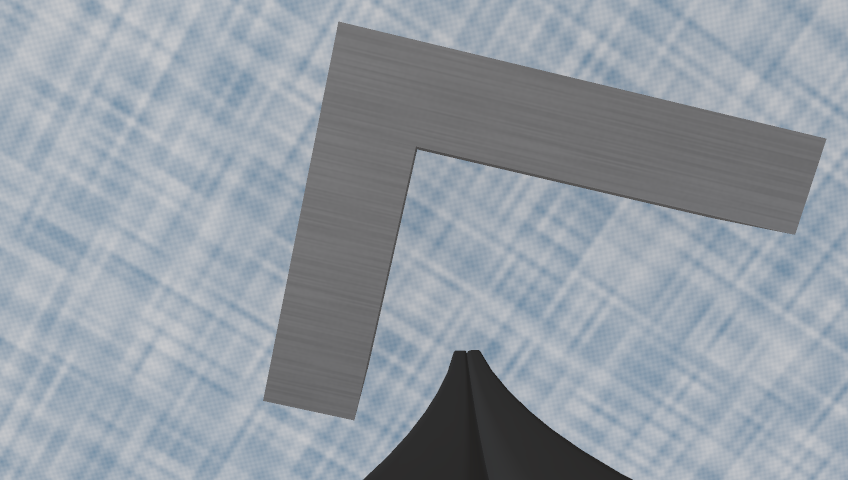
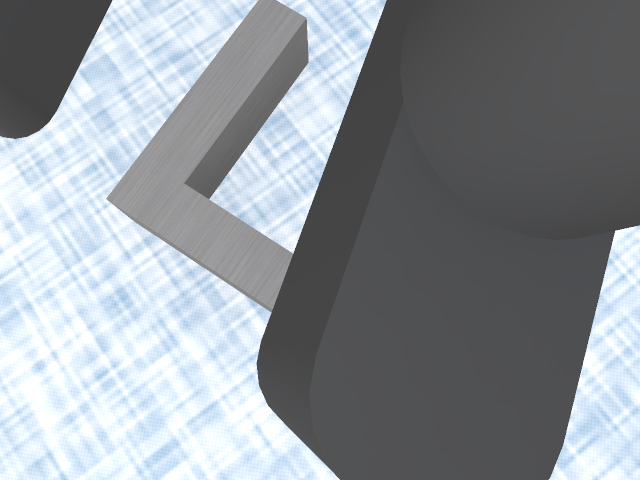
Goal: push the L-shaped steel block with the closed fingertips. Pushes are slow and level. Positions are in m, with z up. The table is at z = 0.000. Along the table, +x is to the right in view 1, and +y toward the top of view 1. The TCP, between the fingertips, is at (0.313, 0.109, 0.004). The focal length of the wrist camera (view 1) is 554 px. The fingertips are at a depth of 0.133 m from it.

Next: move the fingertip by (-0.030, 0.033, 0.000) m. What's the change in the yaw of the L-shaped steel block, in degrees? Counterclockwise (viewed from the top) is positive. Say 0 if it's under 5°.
-27

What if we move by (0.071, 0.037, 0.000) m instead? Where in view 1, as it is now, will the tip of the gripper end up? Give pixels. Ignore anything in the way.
(774, 208)
